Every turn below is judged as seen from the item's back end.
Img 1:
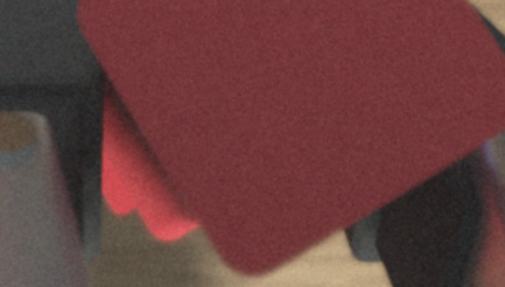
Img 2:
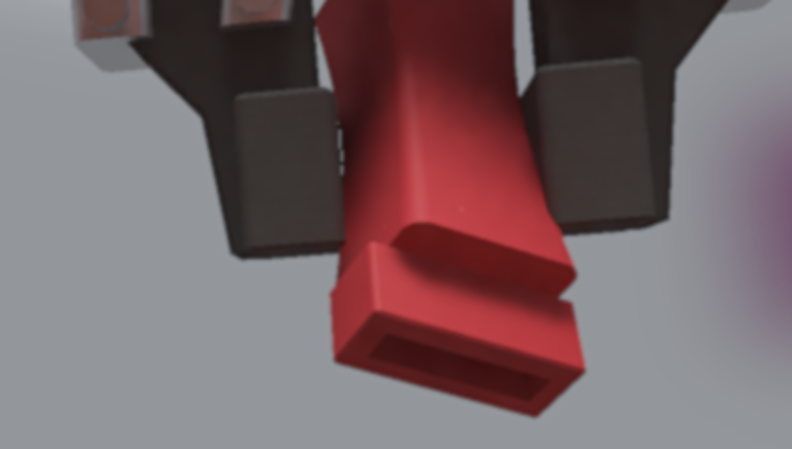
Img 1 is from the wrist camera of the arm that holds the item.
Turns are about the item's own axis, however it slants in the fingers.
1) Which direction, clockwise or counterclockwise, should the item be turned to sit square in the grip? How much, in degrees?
clockwise, 31°
